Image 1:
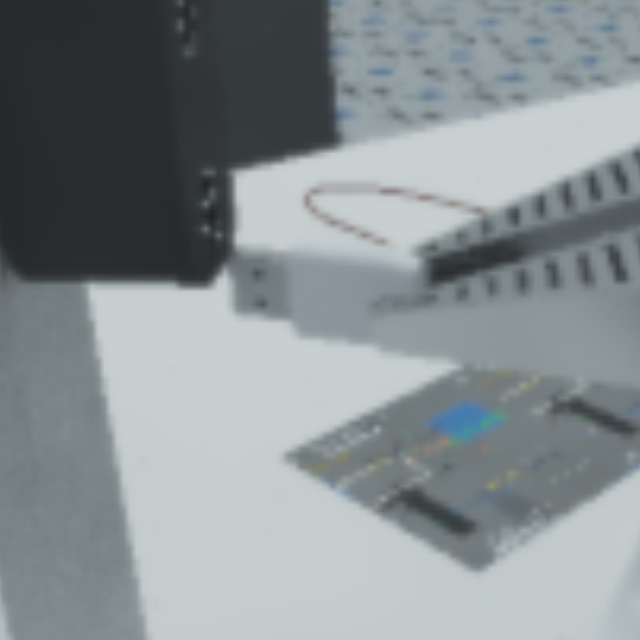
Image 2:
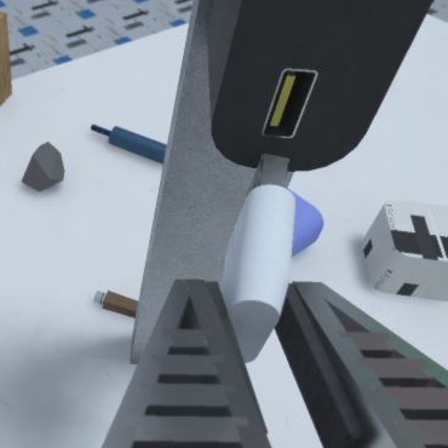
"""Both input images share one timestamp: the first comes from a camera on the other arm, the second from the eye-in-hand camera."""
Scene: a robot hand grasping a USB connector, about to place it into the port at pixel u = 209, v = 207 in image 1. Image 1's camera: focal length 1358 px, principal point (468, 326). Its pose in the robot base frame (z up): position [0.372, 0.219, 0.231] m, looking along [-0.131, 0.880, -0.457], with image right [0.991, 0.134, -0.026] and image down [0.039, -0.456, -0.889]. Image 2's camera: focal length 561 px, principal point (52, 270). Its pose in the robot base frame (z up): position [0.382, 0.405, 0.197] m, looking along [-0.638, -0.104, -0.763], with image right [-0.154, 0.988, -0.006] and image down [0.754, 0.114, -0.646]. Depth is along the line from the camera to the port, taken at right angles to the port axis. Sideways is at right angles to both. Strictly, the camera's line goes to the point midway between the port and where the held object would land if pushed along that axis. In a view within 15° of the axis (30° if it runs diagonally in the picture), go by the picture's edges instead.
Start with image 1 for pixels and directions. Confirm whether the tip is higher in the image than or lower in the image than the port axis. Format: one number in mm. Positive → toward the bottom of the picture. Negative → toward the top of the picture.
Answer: 12.8

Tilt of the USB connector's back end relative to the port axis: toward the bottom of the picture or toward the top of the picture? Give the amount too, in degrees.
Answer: Down, 4°

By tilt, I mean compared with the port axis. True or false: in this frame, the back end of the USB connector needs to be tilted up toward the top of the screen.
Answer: True

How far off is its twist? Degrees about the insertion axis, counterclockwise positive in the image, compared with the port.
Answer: -2

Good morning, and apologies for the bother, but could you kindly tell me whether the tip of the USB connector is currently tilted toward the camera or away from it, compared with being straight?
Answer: Away

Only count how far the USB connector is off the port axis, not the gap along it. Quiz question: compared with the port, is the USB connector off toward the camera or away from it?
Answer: Away from it

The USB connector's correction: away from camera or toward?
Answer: Toward the camera.

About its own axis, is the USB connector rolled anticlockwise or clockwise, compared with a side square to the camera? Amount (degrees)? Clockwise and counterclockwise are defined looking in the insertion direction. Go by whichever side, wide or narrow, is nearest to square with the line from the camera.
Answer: Hard to tell from this view: somewhere between 12° anticlockwise and 57° anticlockwise. A closer look or another angle would help.
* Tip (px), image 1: (235, 280)
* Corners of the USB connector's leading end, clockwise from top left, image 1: (226, 254), (237, 244), (243, 305), (232, 315)
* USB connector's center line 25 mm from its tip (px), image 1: (365, 295)
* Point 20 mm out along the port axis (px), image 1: (321, 210)
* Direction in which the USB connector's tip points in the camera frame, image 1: [-0.95, -0.12, 0.27]
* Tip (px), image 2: (265, 180)
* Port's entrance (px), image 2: (288, 105)
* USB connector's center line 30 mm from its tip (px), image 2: (248, 305)
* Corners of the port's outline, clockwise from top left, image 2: (284, 69), (316, 72), (291, 136), (262, 134)
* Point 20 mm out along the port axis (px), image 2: (303, 182)
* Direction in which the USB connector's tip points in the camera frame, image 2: [0.32, -0.73, 0.61]
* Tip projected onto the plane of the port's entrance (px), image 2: (263, 170)
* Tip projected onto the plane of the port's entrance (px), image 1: (218, 279)
